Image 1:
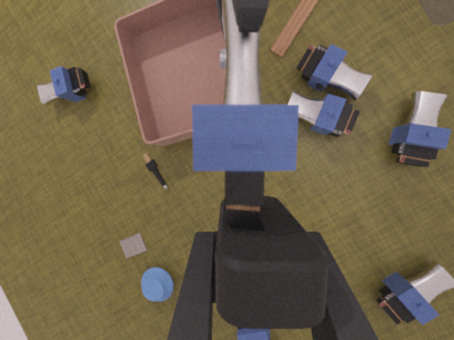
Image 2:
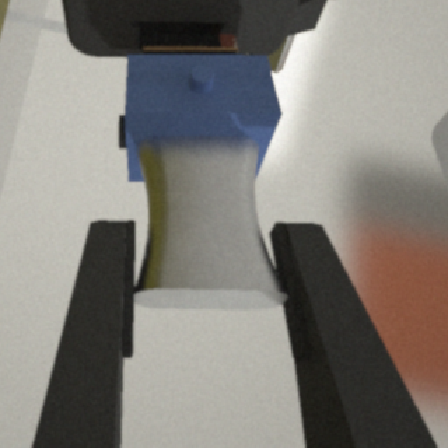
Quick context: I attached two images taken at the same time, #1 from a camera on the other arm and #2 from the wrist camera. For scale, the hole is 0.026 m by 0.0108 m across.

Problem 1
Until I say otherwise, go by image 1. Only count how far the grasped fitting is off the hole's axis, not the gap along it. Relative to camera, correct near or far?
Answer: Far
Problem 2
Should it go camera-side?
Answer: No.
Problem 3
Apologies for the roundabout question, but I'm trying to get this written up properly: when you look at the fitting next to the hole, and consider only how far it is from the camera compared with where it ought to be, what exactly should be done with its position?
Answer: Move it farther from the camera
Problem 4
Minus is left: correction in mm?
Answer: 2 mm
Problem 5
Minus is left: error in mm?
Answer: -2 mm
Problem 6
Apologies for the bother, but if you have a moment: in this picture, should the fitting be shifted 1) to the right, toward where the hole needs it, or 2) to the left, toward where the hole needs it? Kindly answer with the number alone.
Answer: 1
